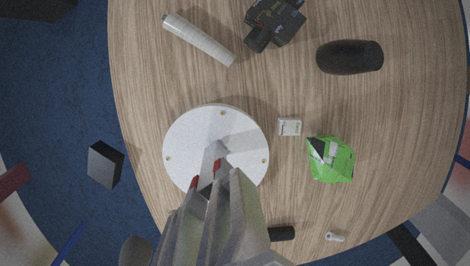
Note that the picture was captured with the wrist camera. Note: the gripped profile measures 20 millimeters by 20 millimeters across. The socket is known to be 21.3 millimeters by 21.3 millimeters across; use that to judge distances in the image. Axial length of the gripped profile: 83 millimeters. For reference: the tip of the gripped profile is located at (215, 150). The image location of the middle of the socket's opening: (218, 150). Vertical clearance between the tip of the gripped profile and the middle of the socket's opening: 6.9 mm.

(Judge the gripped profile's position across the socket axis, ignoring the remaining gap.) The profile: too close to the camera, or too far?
Too close
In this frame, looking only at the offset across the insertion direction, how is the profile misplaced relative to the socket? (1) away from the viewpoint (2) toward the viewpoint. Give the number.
2
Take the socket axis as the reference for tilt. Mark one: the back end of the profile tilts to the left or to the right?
right
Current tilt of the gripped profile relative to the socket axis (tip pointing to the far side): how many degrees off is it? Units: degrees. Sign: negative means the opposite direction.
-1
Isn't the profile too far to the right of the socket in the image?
No
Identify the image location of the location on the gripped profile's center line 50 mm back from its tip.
(213, 171)
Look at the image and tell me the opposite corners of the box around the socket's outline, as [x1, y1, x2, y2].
[206, 139, 230, 161]
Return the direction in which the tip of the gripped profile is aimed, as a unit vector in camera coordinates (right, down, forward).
[-0.07, -0.34, 0.94]
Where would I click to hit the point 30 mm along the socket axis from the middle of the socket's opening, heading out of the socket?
(216, 161)
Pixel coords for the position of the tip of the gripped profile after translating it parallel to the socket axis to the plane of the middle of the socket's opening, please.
(215, 148)
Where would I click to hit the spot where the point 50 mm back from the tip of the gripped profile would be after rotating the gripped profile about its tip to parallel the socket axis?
(211, 170)
